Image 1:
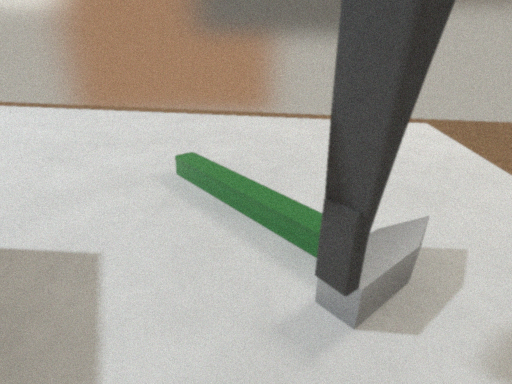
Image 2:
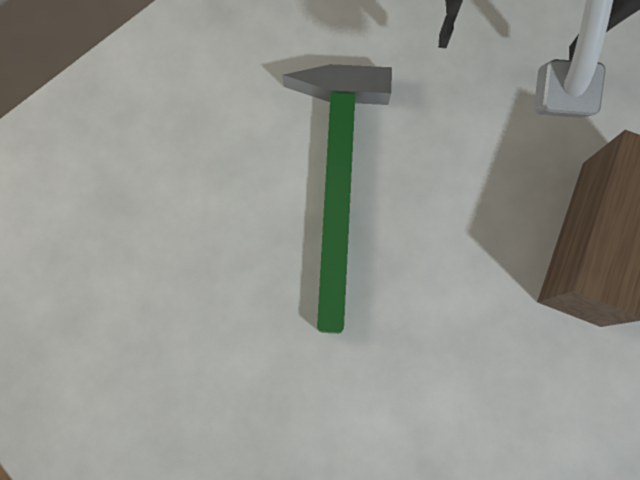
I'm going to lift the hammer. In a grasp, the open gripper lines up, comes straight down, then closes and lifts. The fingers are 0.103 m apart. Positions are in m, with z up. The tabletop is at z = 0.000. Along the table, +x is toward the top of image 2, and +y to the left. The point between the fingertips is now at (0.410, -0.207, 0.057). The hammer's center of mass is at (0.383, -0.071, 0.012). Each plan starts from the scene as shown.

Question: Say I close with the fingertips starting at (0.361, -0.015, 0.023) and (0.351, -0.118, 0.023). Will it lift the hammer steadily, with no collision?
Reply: No

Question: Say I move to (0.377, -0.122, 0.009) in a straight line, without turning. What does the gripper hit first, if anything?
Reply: The hammer

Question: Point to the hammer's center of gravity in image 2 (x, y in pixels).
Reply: (345, 99)

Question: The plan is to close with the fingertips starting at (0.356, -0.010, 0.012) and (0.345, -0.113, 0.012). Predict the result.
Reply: It's held firmly, and lifts cleanly.

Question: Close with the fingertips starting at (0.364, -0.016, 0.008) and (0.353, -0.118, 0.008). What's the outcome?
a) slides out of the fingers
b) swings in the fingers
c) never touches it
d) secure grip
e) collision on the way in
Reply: d

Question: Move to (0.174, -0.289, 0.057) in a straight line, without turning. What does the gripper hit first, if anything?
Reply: The wooden block
